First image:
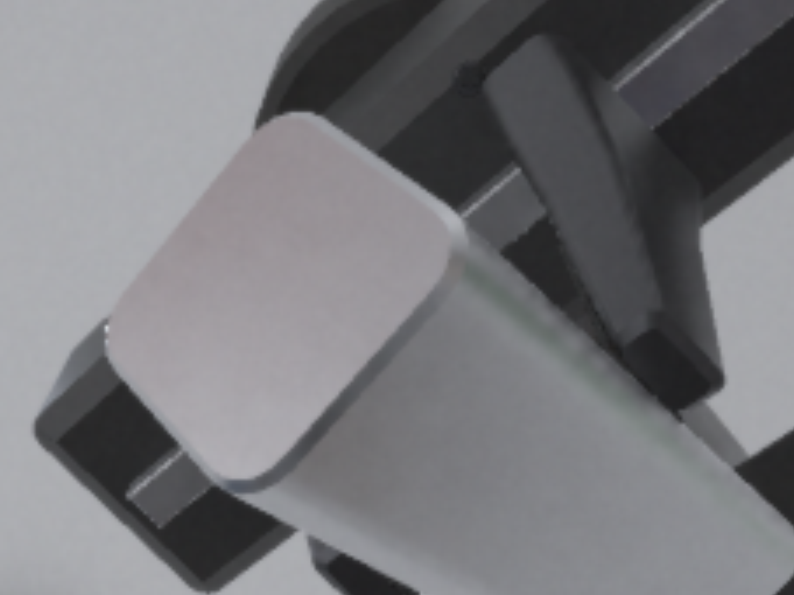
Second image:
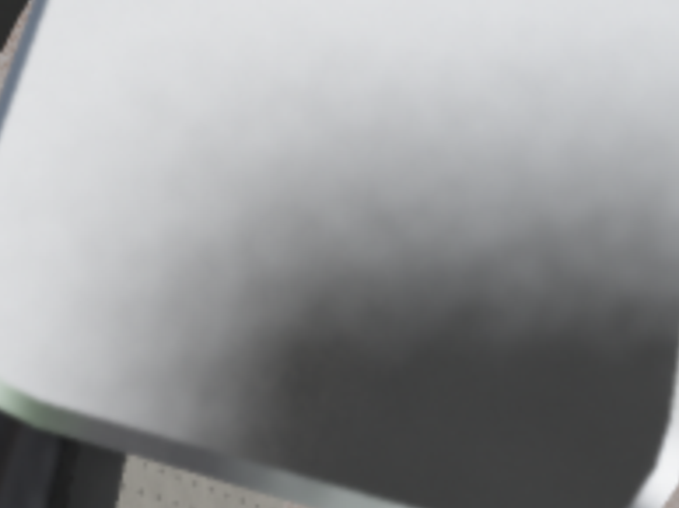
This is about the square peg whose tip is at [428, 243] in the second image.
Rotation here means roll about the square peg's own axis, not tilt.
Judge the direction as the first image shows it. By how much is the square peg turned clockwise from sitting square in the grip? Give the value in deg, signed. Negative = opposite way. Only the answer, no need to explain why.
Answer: -14
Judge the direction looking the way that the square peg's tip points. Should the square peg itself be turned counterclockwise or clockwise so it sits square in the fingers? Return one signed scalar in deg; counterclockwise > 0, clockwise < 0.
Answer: 14
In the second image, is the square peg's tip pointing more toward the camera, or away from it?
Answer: away
